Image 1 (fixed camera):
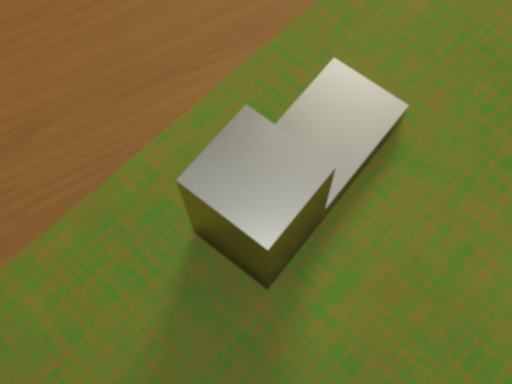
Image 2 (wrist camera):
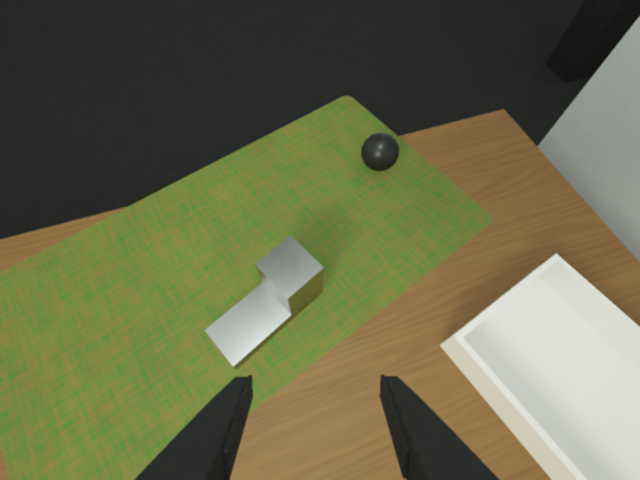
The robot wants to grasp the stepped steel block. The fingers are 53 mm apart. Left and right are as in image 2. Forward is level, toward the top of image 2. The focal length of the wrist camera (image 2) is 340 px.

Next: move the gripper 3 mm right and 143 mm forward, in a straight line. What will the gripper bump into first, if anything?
Nothing

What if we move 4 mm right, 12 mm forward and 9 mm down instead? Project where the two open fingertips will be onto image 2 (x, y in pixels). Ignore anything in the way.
(266, 360) and (382, 359)

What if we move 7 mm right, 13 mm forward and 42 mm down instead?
(280, 367) and (377, 367)

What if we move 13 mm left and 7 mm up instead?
(217, 383) and (351, 383)

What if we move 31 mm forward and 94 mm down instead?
(278, 352) and (354, 352)

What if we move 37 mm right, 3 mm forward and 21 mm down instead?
(338, 384) and (449, 384)

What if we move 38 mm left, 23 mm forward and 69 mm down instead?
(212, 358) and (297, 357)
